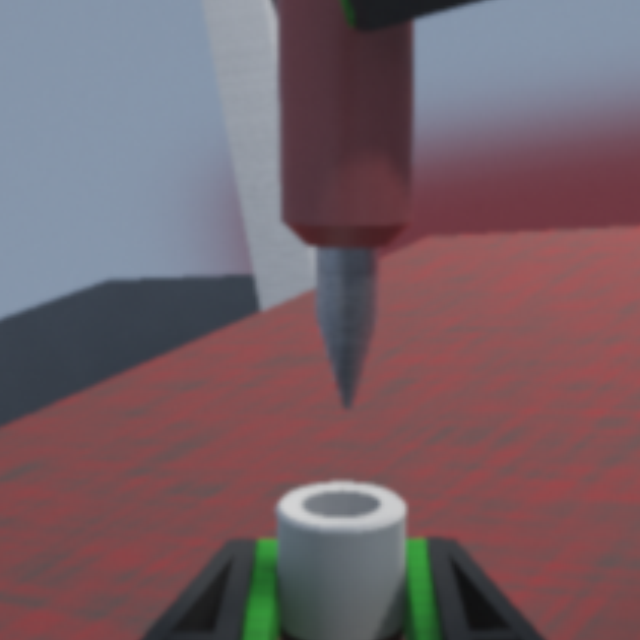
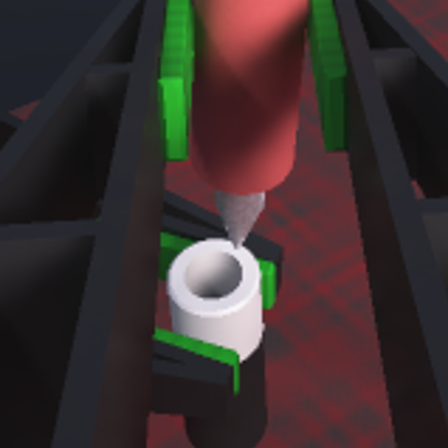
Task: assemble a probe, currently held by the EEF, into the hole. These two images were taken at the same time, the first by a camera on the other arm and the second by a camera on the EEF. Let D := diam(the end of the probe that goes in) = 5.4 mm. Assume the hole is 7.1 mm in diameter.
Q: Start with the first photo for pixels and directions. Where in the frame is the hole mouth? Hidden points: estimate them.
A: (341, 503)

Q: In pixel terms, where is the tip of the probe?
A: (347, 409)

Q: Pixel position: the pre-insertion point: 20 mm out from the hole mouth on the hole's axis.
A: (339, 274)

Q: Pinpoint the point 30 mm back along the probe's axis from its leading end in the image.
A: (345, 46)

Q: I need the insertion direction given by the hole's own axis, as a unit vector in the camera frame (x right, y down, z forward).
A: [-0.01, 0.93, 0.37]

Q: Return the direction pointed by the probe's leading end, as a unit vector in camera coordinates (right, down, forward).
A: [-0.01, 0.96, 0.29]

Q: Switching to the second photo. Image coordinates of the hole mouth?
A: (213, 274)

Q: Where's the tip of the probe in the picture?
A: (237, 246)

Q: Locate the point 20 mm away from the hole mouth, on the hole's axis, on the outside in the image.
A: (203, 161)

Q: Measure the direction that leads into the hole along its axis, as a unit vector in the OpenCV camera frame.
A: [0.00, 0.78, 0.62]

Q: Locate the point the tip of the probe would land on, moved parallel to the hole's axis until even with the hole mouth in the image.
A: (239, 286)

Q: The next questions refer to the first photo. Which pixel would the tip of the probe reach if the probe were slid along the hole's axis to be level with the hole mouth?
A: (348, 489)

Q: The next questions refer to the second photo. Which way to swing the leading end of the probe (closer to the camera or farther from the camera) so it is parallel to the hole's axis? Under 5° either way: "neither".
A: neither

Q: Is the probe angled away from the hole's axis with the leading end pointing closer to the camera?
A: No

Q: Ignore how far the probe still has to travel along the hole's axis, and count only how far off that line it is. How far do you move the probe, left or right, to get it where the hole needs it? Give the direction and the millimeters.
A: 3.0 mm left

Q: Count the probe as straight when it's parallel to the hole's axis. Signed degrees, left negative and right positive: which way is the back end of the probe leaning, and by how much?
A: +4°

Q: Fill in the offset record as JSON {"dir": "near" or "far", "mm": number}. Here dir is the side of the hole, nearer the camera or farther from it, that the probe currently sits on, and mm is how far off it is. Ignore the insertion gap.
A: {"dir": "near", "mm": 2.1}

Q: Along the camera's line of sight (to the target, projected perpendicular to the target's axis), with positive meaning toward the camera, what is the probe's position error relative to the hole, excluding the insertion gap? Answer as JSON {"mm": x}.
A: {"mm": 2.1}
